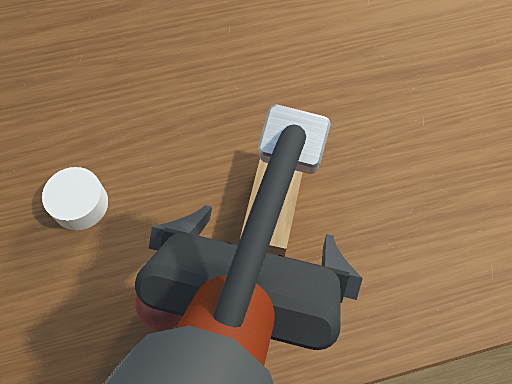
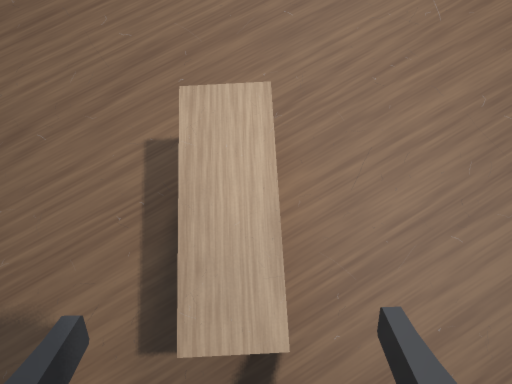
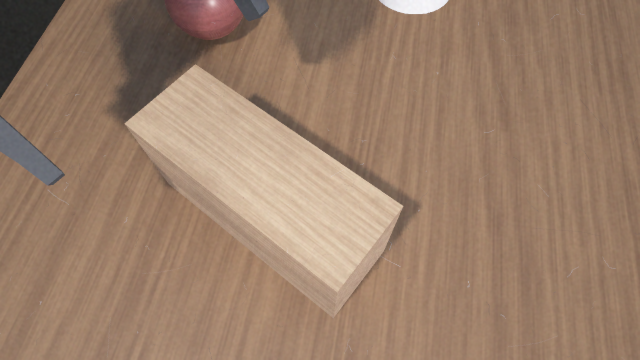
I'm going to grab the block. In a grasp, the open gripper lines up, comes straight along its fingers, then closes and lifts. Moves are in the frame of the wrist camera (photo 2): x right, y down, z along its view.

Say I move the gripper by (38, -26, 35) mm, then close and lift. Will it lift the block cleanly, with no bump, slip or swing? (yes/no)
no

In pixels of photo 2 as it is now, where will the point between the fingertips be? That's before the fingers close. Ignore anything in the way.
(329, 230)

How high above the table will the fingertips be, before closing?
39 mm

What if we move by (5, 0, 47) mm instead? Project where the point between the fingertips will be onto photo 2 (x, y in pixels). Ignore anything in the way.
(249, 285)

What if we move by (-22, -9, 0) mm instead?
(163, 296)

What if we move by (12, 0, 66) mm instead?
(265, 276)

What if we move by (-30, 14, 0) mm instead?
(136, 366)

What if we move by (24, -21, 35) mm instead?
(294, 242)

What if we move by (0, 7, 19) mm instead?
(235, 324)
